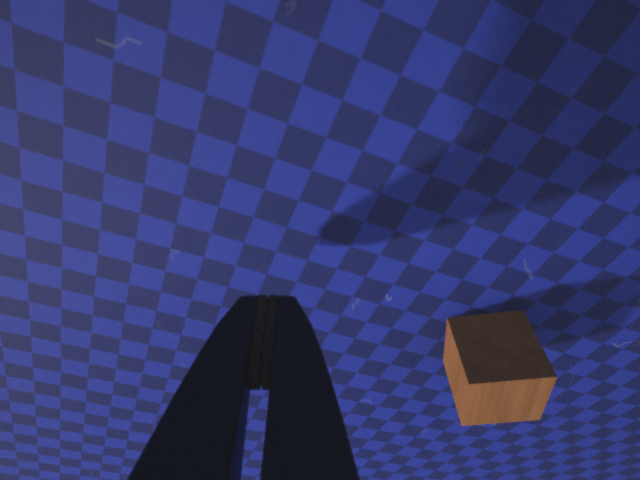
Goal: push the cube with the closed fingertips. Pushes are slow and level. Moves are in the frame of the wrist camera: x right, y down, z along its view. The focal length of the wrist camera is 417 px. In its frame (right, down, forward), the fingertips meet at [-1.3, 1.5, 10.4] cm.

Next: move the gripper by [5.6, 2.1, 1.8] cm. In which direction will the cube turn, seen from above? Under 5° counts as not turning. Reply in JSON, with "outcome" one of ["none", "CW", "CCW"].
{"outcome": "CW"}
